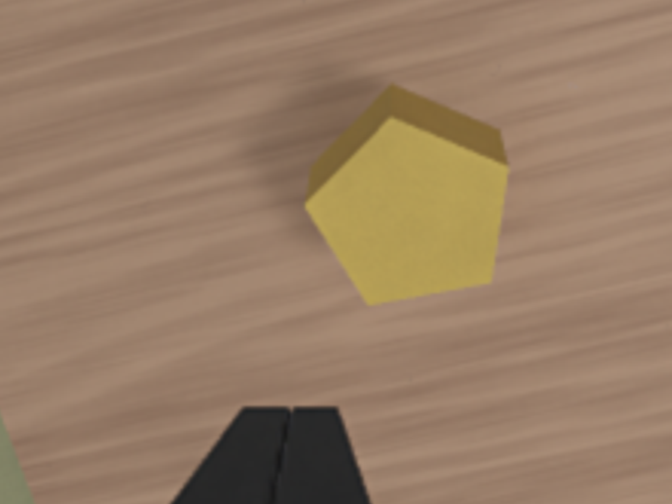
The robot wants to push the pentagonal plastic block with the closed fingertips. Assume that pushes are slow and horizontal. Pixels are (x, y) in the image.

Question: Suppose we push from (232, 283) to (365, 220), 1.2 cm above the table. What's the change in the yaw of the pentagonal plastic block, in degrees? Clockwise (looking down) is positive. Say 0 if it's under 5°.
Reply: 0
